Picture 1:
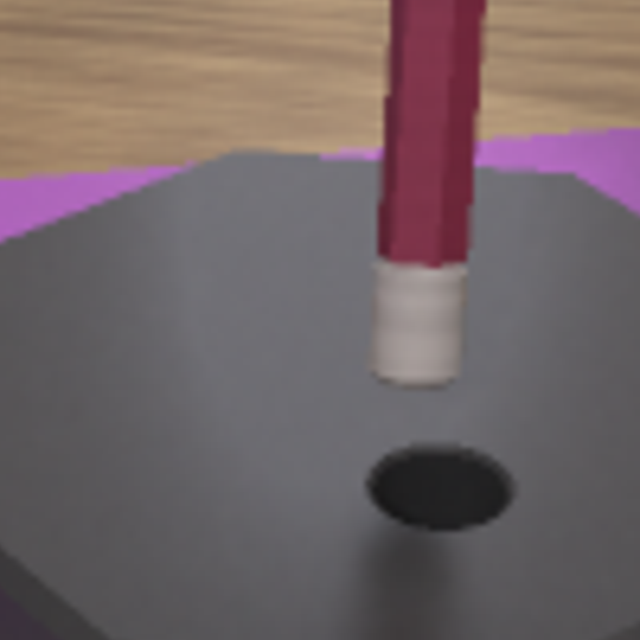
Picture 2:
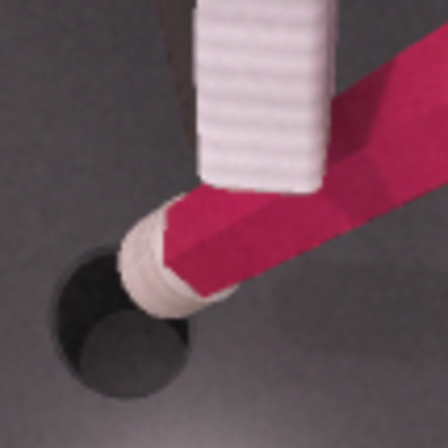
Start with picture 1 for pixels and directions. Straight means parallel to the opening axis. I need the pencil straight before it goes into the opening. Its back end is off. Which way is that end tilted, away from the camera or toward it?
Away from the camera.
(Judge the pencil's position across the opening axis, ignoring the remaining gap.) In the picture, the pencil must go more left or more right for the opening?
More right
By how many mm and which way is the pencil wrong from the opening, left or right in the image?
3 mm left
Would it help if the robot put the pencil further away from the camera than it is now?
No
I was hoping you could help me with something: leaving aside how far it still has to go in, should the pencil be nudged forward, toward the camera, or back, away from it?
forward
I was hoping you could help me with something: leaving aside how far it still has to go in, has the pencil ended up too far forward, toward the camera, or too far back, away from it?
back
